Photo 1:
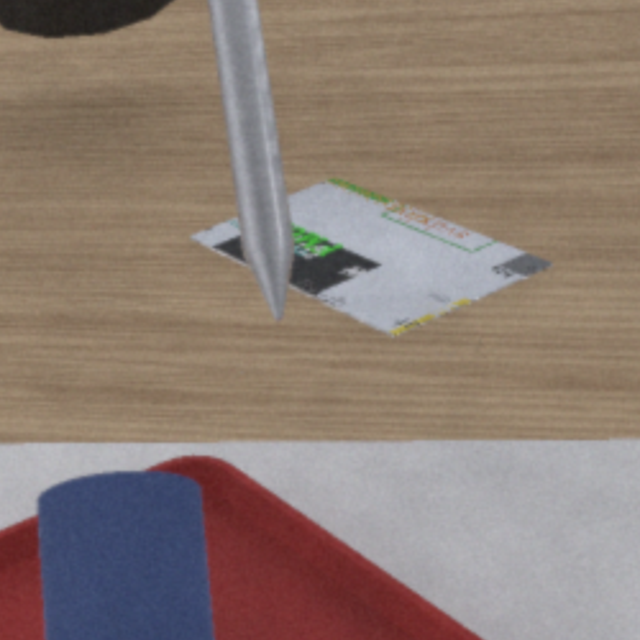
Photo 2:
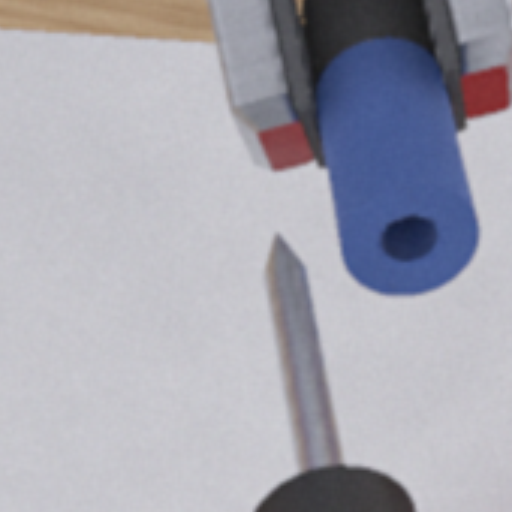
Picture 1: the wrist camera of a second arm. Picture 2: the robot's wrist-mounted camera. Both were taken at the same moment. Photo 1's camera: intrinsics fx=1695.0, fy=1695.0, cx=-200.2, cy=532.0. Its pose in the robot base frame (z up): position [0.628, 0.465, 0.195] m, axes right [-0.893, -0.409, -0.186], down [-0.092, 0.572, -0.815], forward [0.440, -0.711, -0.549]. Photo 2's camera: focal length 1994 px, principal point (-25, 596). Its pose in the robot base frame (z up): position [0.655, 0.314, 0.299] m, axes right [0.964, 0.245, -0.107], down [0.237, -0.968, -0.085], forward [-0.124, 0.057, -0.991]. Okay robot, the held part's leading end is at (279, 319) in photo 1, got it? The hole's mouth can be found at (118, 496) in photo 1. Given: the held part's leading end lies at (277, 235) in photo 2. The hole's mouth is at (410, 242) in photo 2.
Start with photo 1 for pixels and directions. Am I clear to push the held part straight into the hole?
Not yet. Move the held part 12.4 mm to the left and 8.4 mm further from the camera. Then slide it straight in.
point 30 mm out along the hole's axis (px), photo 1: (91, 139)
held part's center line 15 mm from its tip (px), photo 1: (251, 130)
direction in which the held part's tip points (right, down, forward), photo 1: [0.05, 0.95, -0.30]
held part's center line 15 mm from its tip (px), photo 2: (299, 351)
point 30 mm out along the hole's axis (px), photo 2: (458, 474)
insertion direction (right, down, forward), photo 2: [0.03, -0.72, 0.69]
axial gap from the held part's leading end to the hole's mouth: 9.3 mm
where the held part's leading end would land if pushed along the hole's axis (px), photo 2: (268, 170)
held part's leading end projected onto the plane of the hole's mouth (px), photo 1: (292, 443)
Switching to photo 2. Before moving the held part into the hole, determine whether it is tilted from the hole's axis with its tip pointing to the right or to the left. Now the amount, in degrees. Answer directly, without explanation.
1.9° left
